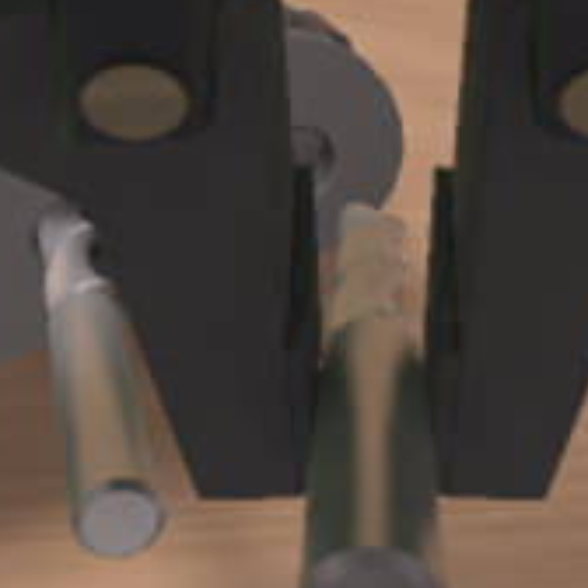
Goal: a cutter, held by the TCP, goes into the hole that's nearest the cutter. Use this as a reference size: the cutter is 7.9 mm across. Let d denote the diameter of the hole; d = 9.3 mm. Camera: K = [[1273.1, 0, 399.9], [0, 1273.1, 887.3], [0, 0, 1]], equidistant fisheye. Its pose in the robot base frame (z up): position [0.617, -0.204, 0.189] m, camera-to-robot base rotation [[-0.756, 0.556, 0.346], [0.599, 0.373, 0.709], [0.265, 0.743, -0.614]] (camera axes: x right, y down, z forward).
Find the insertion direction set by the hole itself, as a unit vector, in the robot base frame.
[0.00, 0.00, -1.00]

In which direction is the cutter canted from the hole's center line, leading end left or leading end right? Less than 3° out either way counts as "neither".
Right

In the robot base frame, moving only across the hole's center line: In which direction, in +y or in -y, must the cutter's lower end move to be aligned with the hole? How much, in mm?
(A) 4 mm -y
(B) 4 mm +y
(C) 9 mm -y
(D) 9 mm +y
A

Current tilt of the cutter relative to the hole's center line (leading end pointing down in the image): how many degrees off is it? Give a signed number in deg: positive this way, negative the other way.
8

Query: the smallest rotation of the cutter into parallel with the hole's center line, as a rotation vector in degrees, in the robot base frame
[-15, -6, 0]

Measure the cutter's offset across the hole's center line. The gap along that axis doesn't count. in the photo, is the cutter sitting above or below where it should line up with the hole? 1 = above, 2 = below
2

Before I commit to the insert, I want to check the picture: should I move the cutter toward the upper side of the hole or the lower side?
Move it toward the upper side in the picture.

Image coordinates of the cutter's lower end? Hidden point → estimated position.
(373, 224)

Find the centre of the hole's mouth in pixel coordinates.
(299, 164)

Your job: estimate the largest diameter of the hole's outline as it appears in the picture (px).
73 px

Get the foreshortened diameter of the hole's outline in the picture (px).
65 px

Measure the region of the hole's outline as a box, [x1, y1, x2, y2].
[263, 130, 335, 197]

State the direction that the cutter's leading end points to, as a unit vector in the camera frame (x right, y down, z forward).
[-0.02, -0.67, 0.74]

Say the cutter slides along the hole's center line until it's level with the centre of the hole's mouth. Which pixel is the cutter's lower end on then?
(333, 173)

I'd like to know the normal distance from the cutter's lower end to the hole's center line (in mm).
5 mm

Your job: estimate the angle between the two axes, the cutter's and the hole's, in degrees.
17°
